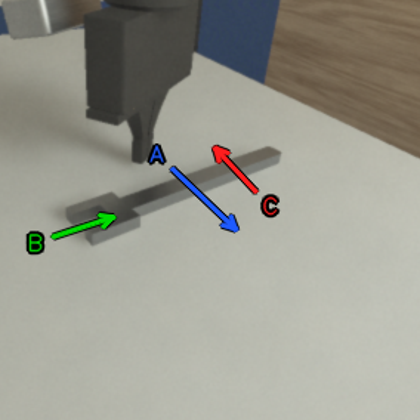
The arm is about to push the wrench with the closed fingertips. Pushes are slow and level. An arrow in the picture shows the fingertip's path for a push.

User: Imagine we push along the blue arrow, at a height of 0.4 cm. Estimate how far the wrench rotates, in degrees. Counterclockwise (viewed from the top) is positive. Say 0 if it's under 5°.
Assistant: -39
